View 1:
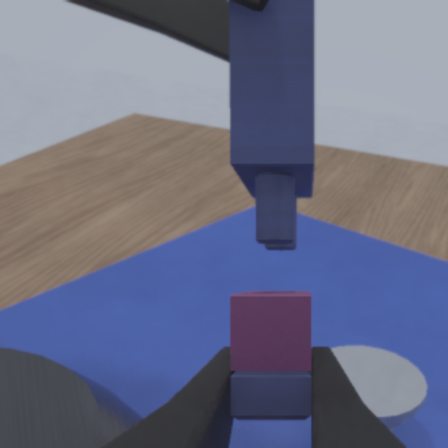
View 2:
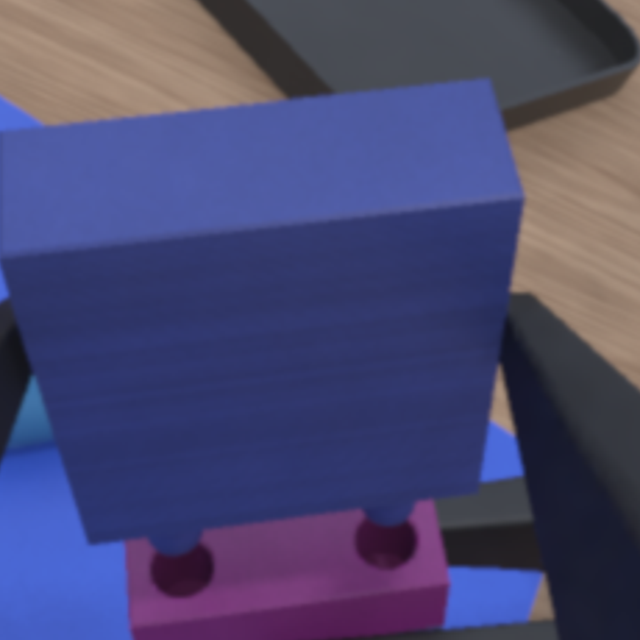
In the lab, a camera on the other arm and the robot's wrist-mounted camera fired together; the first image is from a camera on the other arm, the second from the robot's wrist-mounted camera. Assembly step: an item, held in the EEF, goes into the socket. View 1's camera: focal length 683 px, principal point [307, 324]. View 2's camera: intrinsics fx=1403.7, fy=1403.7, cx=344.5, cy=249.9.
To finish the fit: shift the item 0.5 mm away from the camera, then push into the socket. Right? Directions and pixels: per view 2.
No. That move goes the wrong way. Move the item 0.5 mm toward the camera. Then guide it straight in.

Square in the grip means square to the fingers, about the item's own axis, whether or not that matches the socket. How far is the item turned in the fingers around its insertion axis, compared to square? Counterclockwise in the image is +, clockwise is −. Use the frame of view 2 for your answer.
8°

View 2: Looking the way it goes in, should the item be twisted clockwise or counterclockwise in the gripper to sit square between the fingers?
It should be twisted clockwise in the gripper.
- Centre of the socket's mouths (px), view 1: [275, 292]
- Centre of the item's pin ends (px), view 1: [278, 247]
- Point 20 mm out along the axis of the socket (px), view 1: [275, 200]
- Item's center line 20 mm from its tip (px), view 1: [277, 153]
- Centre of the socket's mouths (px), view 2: [284, 552]
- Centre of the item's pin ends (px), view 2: [282, 515]
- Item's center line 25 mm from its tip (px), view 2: [274, 416]
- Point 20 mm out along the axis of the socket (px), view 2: [279, 481]
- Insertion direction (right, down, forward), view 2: [0.00, 0.62, 0.79]
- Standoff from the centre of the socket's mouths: 9.8 mm
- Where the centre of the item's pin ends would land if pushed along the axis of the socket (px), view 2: [284, 549]
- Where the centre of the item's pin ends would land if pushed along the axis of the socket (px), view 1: [278, 292]
